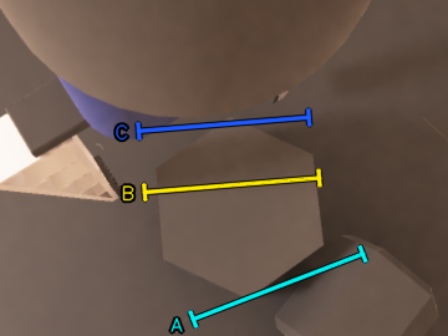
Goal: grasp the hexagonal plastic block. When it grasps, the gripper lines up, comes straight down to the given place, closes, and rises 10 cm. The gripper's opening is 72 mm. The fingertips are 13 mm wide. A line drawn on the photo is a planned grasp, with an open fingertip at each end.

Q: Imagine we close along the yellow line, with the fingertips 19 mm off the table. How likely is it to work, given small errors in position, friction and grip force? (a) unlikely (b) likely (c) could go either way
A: b
